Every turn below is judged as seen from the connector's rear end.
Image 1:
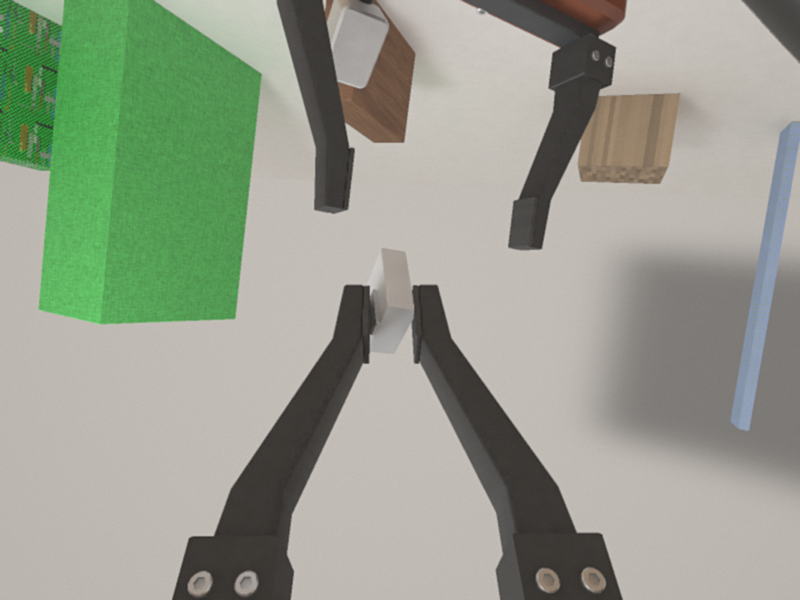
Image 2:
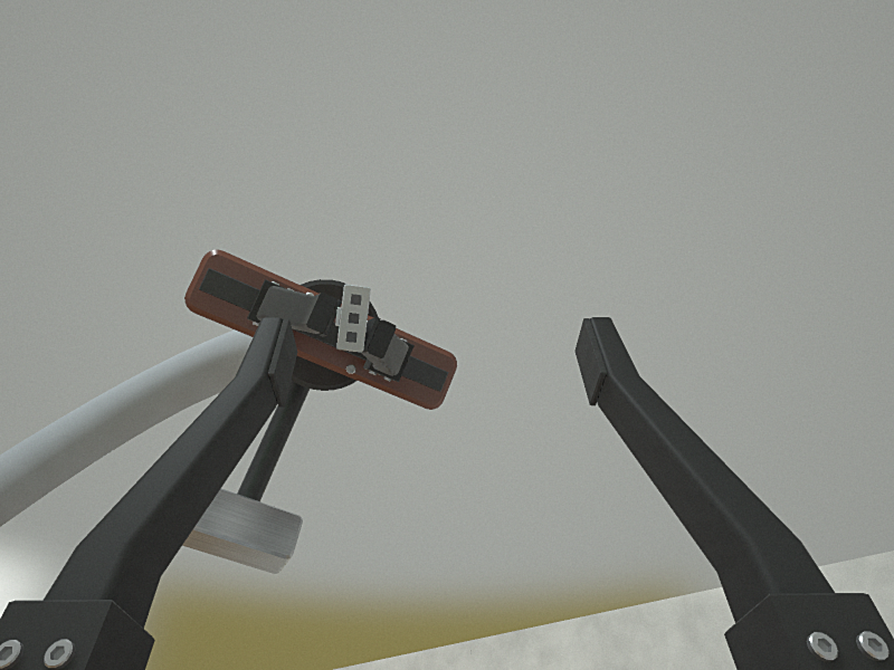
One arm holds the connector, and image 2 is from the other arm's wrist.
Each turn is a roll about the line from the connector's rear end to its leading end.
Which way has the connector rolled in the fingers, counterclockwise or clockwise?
Clockwise
